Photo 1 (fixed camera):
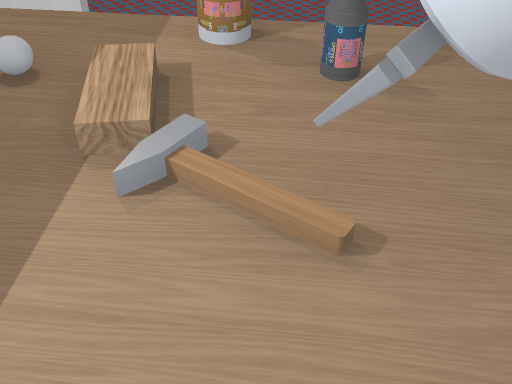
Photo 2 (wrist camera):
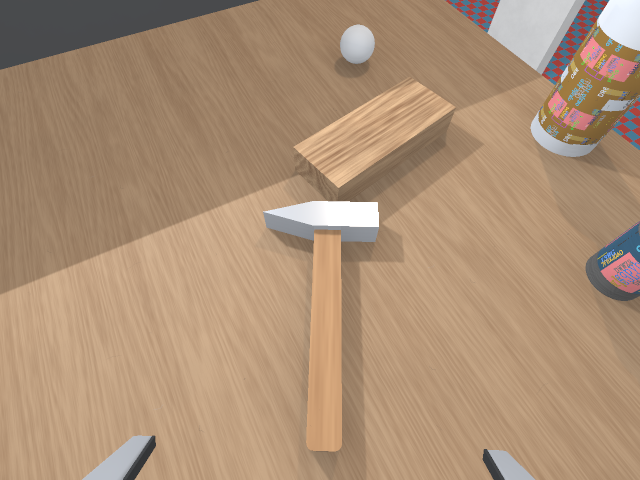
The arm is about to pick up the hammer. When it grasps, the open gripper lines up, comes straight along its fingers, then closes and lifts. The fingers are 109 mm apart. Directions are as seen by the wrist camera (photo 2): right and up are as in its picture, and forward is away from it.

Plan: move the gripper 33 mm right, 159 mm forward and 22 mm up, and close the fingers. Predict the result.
It swings in the fingers, since they grip too far from its center of mass.
